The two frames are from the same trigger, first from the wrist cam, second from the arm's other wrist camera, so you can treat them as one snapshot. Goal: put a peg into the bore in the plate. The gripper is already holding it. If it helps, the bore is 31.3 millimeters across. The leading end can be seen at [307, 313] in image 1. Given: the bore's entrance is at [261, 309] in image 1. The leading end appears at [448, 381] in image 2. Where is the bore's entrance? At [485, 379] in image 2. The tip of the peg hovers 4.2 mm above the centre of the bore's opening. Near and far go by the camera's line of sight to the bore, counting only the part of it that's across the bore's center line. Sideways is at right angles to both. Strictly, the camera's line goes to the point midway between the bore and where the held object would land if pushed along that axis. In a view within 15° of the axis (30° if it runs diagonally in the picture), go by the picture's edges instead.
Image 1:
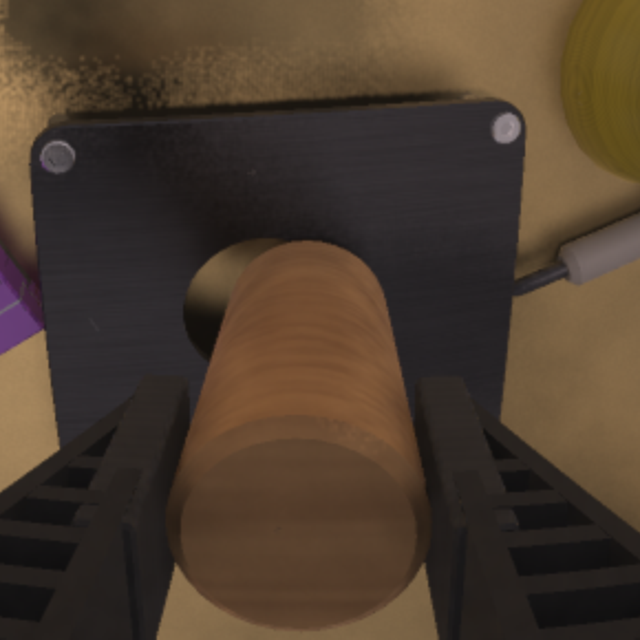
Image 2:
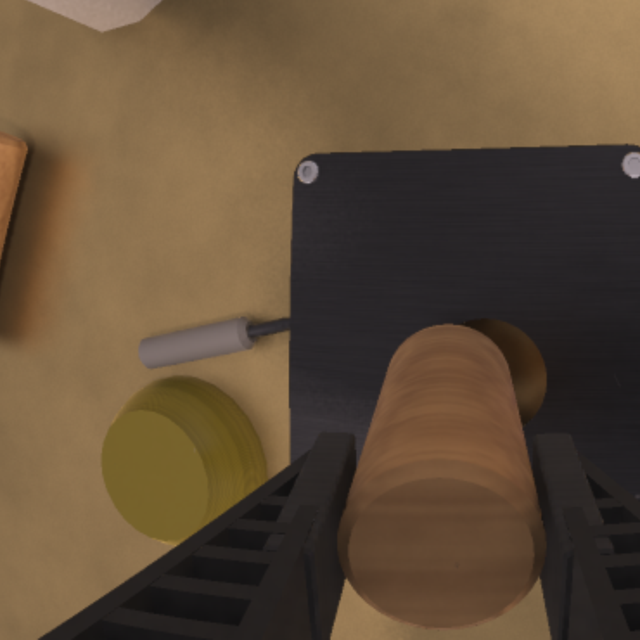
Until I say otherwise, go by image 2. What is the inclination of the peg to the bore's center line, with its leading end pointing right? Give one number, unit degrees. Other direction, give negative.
-14

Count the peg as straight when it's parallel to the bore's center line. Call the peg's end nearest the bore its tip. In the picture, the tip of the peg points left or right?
left

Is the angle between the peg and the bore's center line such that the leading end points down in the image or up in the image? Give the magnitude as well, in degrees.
Up, 9°
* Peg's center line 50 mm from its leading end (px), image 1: [303, 418]
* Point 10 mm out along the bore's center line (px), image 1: [271, 333]
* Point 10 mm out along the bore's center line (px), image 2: [476, 385]
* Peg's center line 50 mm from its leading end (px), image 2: [445, 463]
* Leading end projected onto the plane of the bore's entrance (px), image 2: [453, 378]
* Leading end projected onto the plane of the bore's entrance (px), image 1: [302, 303]
